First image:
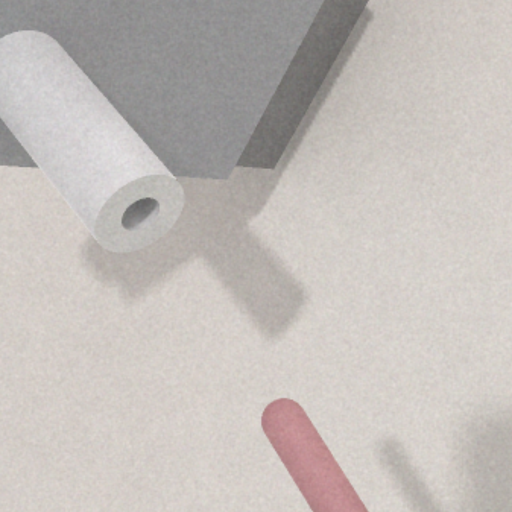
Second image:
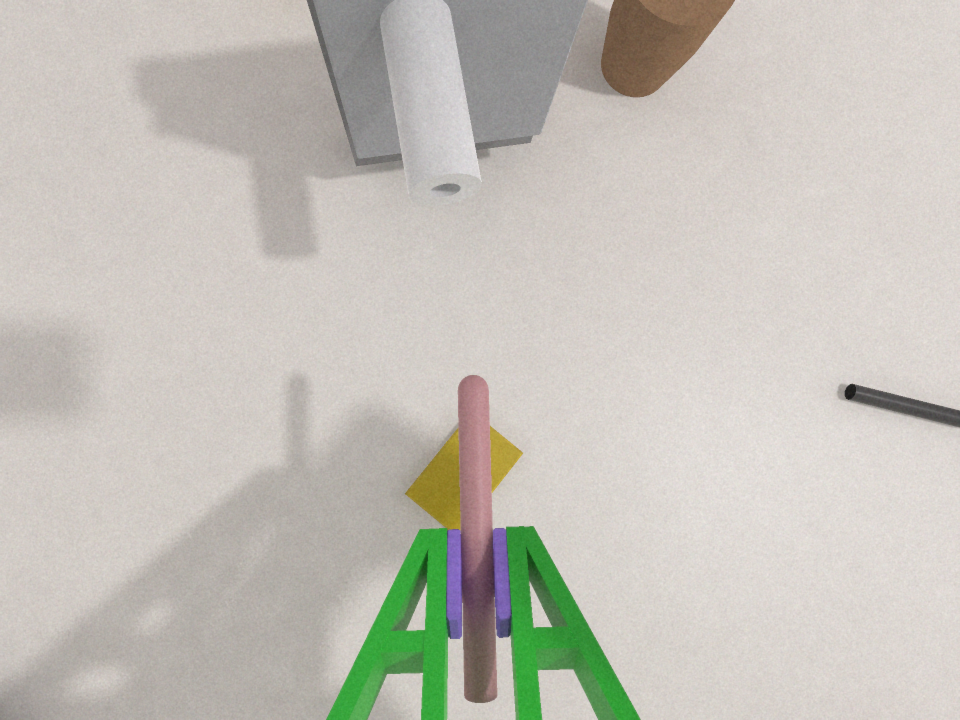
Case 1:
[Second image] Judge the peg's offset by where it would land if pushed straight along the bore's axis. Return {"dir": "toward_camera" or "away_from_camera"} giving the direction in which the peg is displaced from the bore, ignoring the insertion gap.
{"dir": "toward_camera"}
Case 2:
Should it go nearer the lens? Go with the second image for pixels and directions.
No
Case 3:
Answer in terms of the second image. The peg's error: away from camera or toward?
Toward the camera.
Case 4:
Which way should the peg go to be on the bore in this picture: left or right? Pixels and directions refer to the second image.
right
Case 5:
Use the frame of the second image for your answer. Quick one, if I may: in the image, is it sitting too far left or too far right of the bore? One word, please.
left
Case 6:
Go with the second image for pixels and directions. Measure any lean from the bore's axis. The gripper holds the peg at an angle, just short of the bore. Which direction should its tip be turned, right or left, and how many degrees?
Left, 8.4 degrees
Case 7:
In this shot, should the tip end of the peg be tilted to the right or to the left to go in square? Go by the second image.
It should be tilted to the left.
